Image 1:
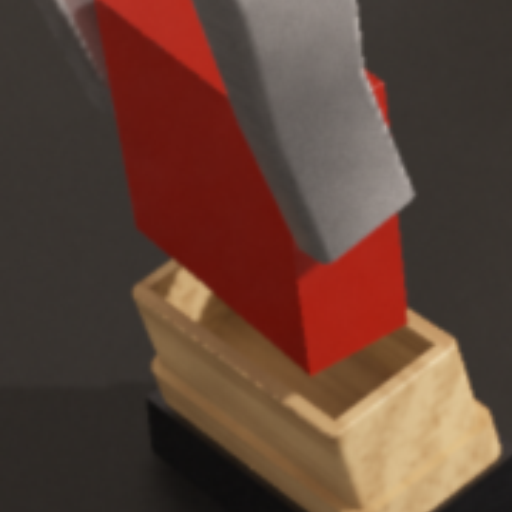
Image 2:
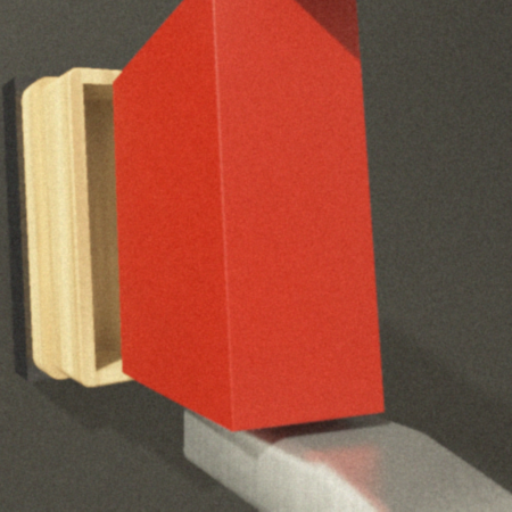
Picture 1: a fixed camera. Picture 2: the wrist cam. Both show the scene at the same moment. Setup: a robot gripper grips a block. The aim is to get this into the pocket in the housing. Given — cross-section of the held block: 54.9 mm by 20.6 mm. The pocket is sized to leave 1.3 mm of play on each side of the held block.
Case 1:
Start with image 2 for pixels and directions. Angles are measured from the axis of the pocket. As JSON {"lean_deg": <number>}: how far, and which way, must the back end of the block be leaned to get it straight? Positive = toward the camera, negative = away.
{"lean_deg": -8}
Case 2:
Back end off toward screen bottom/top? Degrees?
Toward screen top, 4°
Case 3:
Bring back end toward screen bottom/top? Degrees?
Toward screen bottom, 4°
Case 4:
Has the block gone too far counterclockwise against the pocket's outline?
No
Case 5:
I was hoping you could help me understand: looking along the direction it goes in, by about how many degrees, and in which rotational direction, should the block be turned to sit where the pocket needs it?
2° counterclockwise
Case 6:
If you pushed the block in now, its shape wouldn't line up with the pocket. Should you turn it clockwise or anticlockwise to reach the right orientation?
Turn it anticlockwise.
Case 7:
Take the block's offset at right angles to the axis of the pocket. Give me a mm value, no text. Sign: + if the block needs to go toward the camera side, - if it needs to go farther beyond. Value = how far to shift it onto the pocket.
1
